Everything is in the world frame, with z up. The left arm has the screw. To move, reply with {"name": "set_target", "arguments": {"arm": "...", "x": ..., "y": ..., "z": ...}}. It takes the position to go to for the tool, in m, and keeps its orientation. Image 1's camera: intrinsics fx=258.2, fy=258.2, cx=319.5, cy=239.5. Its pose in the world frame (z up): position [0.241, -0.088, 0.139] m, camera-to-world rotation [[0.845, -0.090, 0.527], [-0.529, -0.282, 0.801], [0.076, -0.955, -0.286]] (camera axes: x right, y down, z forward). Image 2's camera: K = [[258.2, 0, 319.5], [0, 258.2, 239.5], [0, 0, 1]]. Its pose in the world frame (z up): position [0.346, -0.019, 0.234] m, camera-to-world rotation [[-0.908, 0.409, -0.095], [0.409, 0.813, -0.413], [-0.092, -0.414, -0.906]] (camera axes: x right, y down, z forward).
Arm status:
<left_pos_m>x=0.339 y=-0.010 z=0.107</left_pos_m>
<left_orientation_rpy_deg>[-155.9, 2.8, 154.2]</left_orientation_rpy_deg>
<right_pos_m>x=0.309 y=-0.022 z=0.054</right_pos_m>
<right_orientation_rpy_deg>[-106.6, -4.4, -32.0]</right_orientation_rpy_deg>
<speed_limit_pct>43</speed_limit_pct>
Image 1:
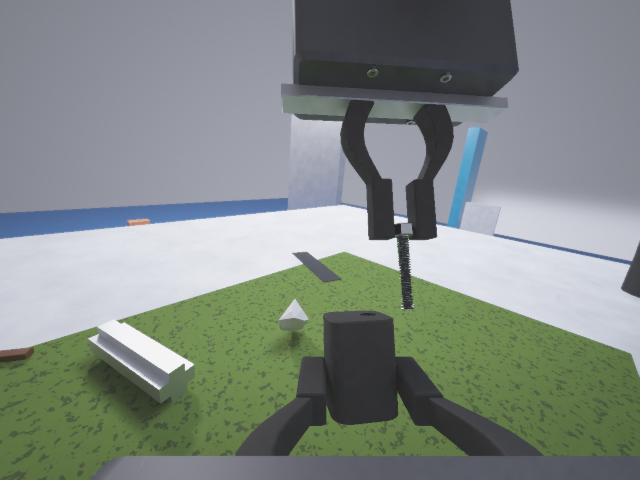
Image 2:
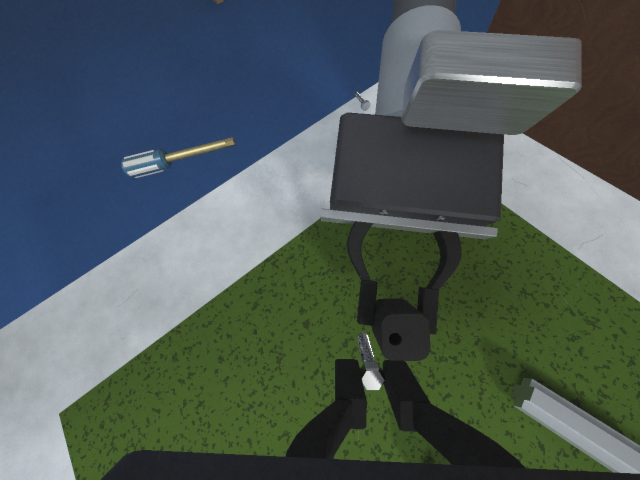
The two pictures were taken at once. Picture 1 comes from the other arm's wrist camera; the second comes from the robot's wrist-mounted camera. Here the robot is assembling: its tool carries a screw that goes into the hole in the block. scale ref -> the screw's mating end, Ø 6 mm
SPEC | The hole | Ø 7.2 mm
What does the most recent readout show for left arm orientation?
[-155.9, 2.8, 154.2]
